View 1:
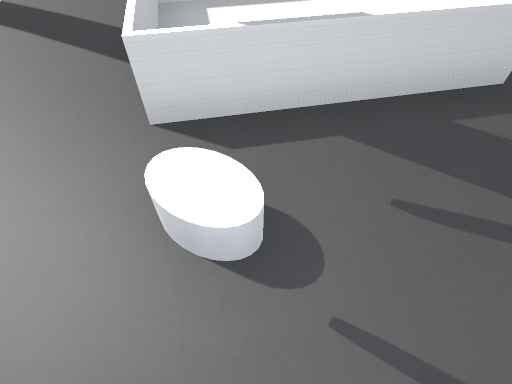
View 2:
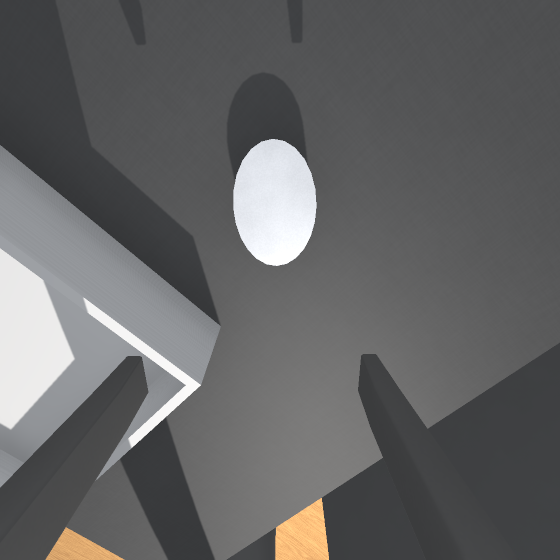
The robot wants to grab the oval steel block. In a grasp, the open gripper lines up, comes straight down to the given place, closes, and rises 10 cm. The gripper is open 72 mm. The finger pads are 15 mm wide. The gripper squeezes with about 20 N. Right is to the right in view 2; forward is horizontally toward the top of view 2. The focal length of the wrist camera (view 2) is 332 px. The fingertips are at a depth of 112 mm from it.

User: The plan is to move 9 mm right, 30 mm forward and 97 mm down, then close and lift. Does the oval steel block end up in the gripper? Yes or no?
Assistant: Yes

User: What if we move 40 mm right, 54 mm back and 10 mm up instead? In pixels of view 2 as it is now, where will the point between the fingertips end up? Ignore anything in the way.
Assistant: (363, 513)

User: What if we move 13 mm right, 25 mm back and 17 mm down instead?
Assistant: (288, 398)

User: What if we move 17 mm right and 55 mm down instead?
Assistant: (296, 304)

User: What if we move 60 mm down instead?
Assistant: (261, 300)
